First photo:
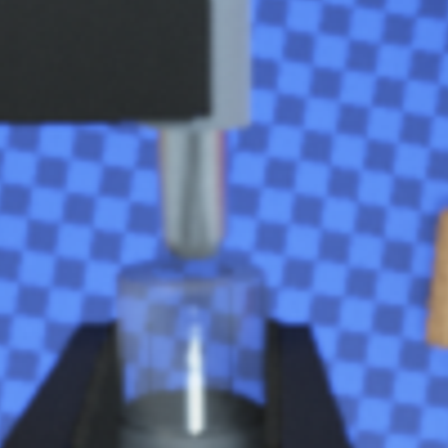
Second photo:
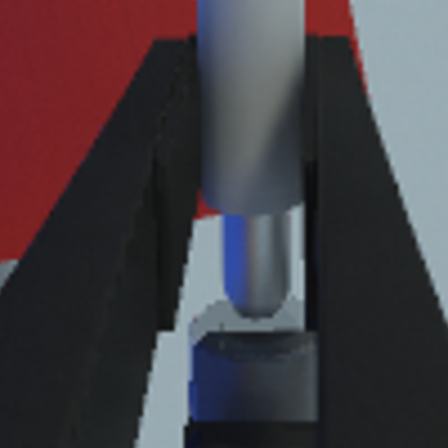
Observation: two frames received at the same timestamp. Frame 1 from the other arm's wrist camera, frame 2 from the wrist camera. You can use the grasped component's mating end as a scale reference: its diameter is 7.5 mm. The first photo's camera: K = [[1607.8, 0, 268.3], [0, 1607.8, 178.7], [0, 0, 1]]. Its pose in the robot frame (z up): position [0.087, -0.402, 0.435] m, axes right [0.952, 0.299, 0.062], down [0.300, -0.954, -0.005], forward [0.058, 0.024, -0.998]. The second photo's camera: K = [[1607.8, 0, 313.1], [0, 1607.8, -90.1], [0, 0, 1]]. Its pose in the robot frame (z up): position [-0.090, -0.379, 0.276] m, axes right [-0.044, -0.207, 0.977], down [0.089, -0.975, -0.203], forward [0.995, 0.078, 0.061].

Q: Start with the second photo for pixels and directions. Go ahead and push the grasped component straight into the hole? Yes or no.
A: Yes. It's lined up and straight, so slide it straight in.
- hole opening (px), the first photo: (191, 271)
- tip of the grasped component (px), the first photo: (194, 254)
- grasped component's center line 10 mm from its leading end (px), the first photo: (194, 157)
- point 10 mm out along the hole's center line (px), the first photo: (190, 174)
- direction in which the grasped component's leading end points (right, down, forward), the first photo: [0.00, 0.99, 0.17]
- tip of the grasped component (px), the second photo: (257, 308)
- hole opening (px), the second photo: (259, 324)
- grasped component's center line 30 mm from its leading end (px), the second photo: (251, 48)
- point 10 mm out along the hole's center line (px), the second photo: (257, 240)
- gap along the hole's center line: 1.7 mm
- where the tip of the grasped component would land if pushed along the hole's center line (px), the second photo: (258, 323)
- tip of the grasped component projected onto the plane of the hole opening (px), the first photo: (194, 270)
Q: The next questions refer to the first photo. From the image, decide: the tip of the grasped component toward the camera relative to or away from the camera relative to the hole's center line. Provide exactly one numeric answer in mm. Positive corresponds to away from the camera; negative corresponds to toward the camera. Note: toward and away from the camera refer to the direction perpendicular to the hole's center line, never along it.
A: 0.1
